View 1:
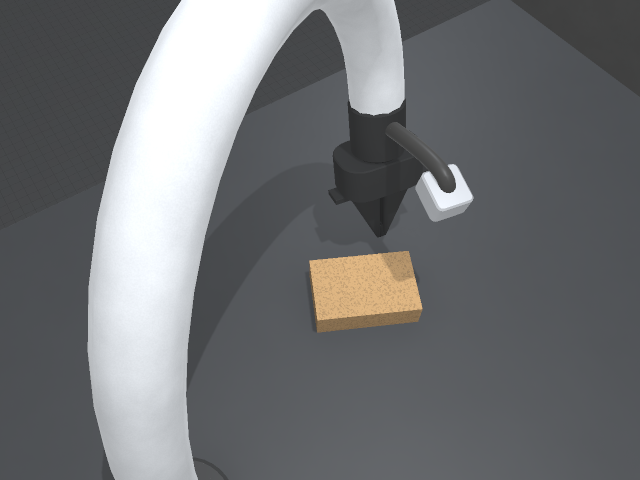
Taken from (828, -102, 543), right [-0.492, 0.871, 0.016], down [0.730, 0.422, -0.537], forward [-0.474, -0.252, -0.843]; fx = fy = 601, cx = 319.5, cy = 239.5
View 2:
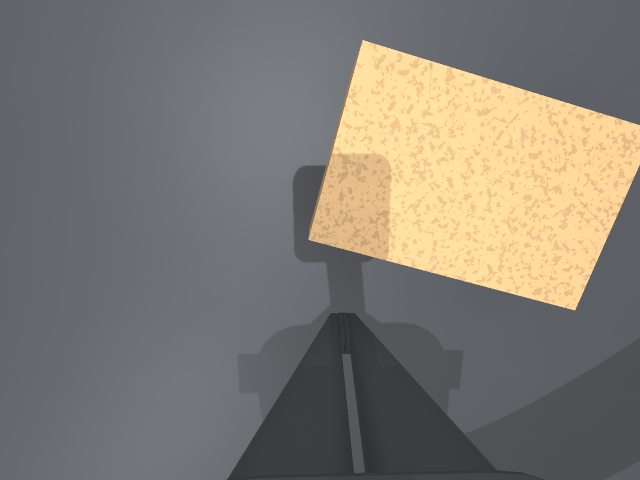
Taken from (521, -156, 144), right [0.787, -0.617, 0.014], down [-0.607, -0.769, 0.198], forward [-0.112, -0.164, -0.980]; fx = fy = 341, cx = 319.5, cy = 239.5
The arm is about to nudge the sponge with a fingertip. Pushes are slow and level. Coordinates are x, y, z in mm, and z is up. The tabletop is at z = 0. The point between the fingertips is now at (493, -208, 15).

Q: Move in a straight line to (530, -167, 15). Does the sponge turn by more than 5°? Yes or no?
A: Yes

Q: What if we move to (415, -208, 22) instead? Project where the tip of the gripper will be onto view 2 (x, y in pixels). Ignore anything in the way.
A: (192, 436)
